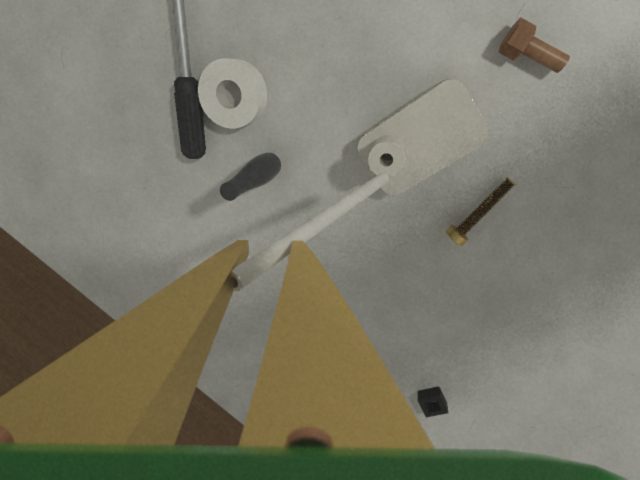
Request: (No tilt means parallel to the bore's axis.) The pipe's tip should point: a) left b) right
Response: a

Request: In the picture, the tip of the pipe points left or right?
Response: right

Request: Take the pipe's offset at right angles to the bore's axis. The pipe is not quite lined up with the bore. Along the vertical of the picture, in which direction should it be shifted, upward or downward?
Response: Upward

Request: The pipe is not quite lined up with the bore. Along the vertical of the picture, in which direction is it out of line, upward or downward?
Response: Downward
